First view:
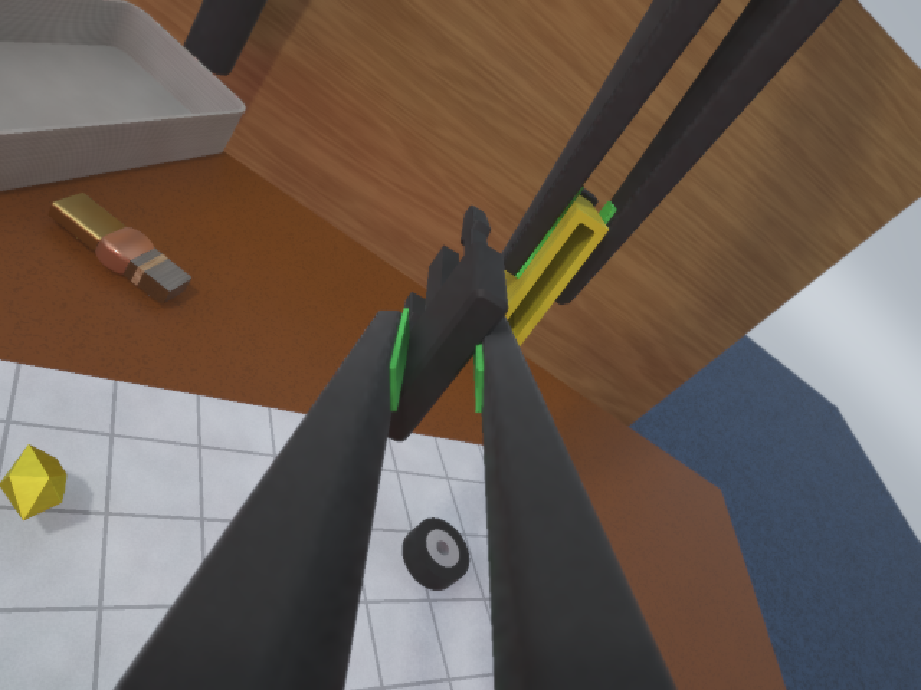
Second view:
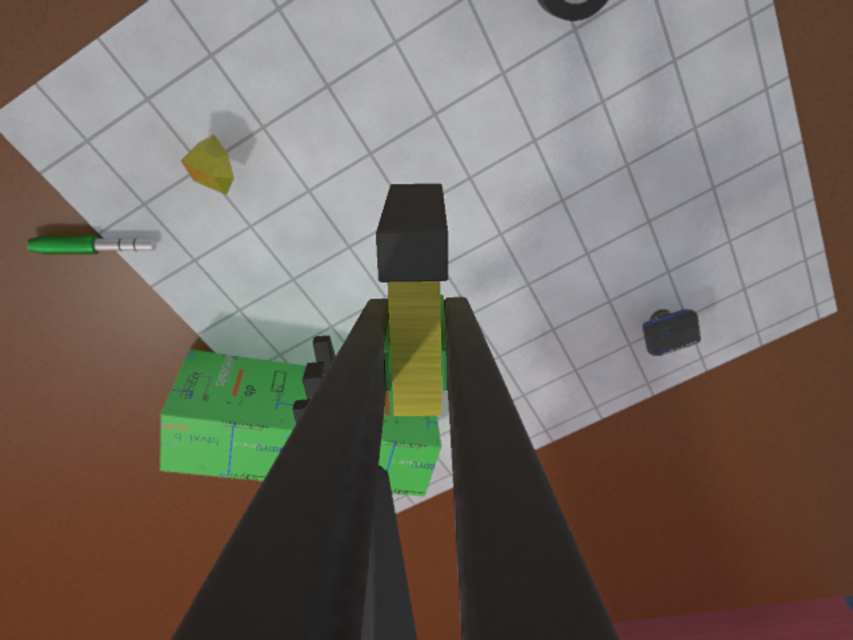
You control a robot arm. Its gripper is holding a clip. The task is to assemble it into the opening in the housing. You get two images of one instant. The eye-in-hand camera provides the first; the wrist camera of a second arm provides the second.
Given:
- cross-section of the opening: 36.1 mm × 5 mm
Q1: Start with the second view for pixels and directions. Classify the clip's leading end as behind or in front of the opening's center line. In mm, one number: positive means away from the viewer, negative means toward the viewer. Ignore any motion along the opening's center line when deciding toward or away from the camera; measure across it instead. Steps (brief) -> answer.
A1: The second view: leading end at (312, 368), opening at (419, 368)
The first view: leading end at (444, 259), opening at (546, 283)
Let g be the gap along the axis, d the offset away from the second view's camera, and s the offset to the right in the second view
s ≈ -25.3 mm
In the second view it looks -0.7 mm out along the axis: 0.88 g - 0.47 d - 0.05 s = -0.7
In the first view it looks -23.4 mm across the axis (right is positive): -0.83 d + 0.55 s = -23.4
Solving: g = 3.9 mm, d = 11.4 mm
Answer: 11.4

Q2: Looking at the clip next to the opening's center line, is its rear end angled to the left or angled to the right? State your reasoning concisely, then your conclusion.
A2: Leading end at (312, 368)
10 mm back along its center line: (321, 401)
If it were straight, that would be at (316, 403)
The difference has a component of 4.3 px to the right
At about 3.98 px/mm, that's 4.3 / 3.98 = 1.1 mm
Its rear end leans asin(1.1 / 10) = 6° that way, so its leading end points to the left
Answer: Right

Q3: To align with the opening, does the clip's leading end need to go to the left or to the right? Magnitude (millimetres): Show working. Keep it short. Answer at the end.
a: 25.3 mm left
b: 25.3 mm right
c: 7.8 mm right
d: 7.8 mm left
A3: Leading end at (312, 368), opening at (419, 368)
Gap along the axis ≈ 3.9 mm
Pushed straight in, it lands at (311, 354)
Its miss has a component of 106.6 px to the left
Scale that way ≈ 4.22 px/mm
Offset = 106.6 / 4.22 = 25.3 mm
Answer: b

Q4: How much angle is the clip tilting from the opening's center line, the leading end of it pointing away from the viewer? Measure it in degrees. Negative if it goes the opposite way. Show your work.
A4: Leading end at (312, 368)
10 mm back along its center line: (321, 401)
If it were straight, that would be at (316, 403)
The difference has a component of 1.8 px away from the viewer
At about 2.03 px/mm, that's 1.8 / 2.03 = 0.9 mm
Its rear end leans asin(0.9 / 10) = 5° that way, so its leading end points toward the viewer
Answer: -5

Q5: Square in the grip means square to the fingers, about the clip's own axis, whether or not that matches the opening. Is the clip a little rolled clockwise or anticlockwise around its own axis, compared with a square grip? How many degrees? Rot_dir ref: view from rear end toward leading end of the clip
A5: Clockwise, 32°

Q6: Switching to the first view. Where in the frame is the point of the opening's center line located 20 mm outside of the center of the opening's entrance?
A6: (553, 312)

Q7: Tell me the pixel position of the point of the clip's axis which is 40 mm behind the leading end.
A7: (438, 346)

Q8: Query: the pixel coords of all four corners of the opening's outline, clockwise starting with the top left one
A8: (580, 221), (596, 232), (514, 339), (499, 330)

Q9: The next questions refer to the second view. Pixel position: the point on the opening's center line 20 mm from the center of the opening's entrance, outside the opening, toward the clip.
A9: (421, 440)

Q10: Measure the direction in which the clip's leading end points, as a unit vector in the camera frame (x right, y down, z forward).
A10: [-0.12, -0.87, -0.49]

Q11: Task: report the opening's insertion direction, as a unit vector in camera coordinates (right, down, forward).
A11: [-0.02, -0.92, -0.40]

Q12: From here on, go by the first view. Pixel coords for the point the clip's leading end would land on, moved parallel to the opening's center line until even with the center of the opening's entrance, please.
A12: (444, 254)

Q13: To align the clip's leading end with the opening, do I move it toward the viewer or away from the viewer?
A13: Away

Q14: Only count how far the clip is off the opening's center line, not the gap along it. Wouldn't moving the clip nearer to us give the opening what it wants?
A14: No

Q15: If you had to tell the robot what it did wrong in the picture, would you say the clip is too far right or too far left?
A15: I'd say it's too far left.

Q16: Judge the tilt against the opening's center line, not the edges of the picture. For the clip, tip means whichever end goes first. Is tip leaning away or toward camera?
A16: toward
